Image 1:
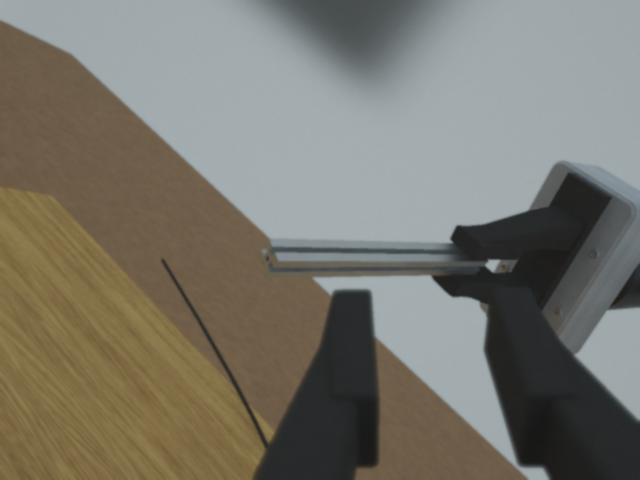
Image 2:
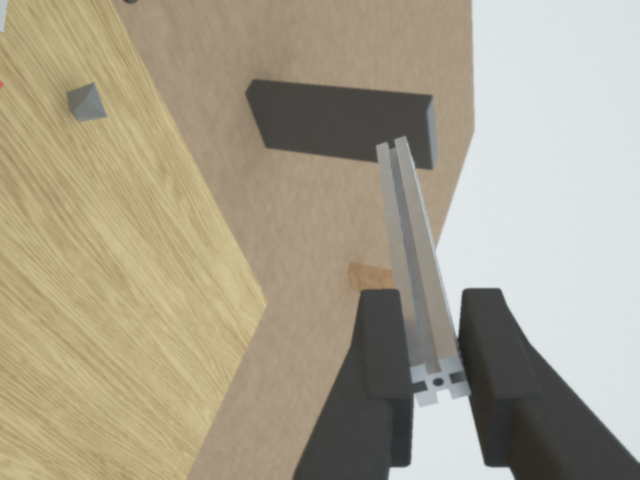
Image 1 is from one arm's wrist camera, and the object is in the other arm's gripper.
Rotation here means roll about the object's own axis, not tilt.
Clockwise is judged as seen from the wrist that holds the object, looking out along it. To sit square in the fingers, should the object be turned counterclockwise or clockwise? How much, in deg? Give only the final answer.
Clockwise, 18.2 degrees
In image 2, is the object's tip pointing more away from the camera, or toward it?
Away
